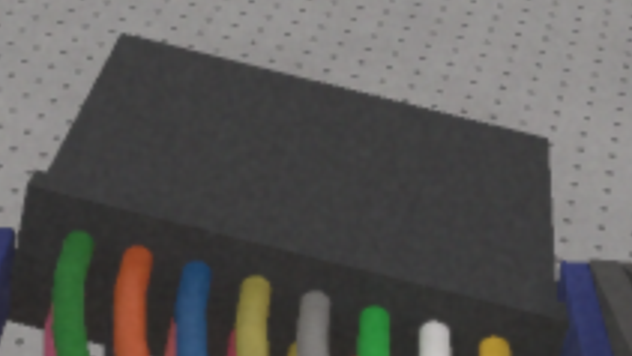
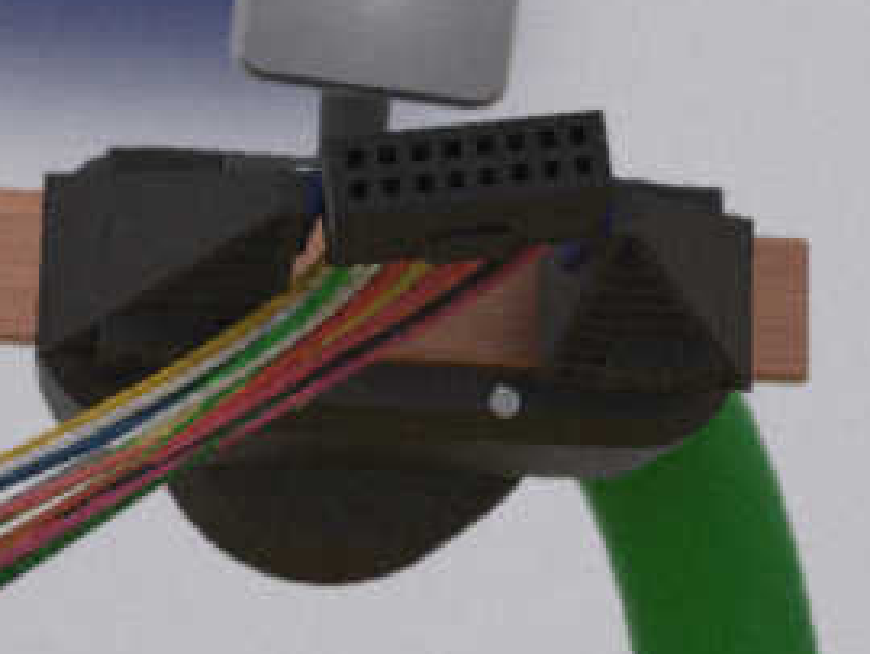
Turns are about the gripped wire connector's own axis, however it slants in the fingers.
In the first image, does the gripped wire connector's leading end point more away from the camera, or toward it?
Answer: away

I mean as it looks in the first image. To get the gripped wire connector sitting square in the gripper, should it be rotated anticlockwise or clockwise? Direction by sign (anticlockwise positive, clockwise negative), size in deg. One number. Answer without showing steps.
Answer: 9

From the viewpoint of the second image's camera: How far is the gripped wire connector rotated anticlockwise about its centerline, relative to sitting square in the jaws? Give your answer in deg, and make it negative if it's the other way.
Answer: 9

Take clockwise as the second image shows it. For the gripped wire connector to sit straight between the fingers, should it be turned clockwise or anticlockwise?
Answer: clockwise

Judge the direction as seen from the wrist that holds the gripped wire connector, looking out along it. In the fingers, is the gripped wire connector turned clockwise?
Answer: yes
